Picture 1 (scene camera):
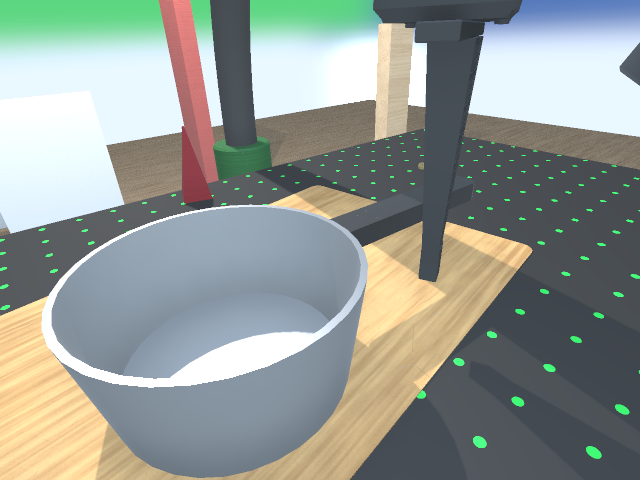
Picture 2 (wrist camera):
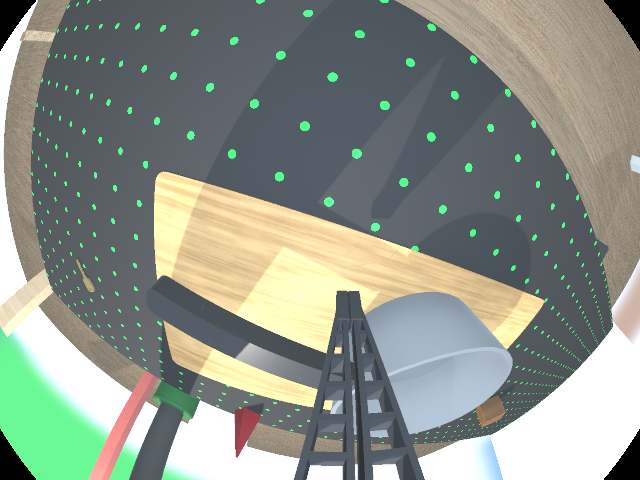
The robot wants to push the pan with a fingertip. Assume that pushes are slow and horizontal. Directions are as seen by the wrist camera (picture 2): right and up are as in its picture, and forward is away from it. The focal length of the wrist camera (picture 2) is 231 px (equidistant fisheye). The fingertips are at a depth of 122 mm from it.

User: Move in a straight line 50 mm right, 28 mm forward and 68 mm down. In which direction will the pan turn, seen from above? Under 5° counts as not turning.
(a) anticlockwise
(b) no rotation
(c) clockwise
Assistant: b

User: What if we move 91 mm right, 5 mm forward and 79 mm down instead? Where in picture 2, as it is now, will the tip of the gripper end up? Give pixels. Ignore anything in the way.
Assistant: (460, 386)

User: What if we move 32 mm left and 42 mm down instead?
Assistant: (290, 364)

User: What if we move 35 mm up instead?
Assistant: (348, 232)
